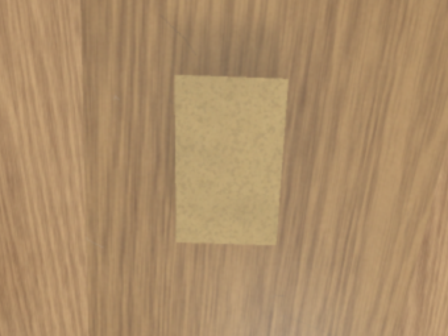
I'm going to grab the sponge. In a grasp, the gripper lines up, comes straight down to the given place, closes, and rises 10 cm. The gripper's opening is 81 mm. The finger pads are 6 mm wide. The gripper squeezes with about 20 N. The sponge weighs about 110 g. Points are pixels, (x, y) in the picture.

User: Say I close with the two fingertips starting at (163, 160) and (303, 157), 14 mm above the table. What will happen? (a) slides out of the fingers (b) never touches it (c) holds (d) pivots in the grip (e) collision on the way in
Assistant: c
